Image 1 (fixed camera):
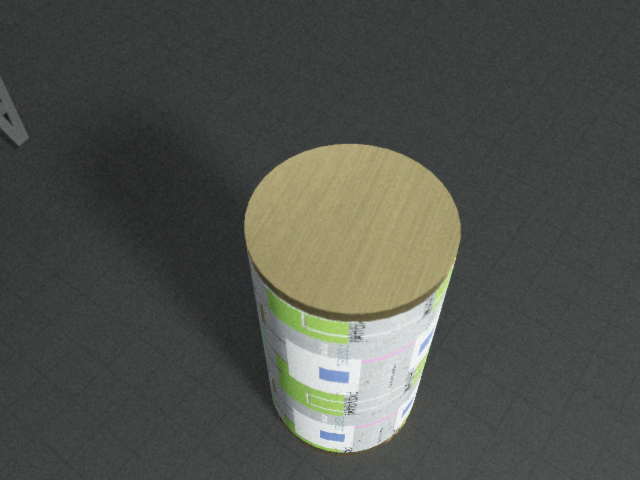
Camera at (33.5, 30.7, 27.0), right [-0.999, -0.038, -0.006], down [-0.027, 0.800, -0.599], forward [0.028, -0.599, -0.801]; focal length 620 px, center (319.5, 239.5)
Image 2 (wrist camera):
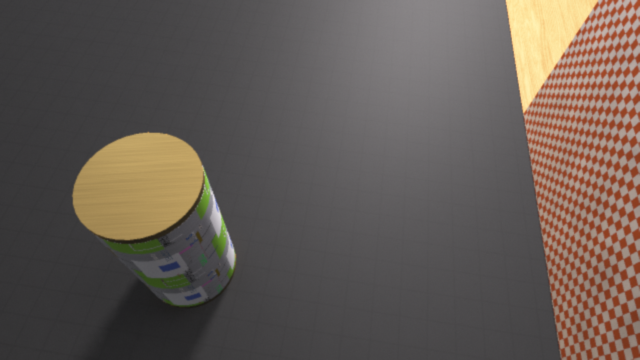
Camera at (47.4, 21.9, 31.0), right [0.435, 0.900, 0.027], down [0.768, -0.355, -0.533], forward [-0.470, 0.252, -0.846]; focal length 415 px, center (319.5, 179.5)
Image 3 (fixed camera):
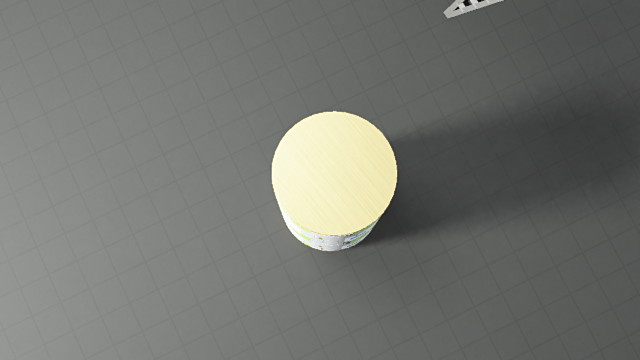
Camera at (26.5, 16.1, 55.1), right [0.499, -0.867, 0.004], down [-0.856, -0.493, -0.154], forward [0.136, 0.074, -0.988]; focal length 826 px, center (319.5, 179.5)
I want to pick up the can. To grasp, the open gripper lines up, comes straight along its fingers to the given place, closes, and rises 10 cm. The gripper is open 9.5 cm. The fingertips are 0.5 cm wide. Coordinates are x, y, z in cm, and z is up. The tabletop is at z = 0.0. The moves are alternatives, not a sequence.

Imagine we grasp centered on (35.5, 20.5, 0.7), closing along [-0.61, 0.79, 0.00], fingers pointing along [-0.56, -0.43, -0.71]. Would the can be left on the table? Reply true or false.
true

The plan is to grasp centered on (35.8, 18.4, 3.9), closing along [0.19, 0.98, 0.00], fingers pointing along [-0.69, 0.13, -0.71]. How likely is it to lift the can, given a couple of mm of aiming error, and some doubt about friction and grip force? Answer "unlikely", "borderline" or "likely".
unlikely
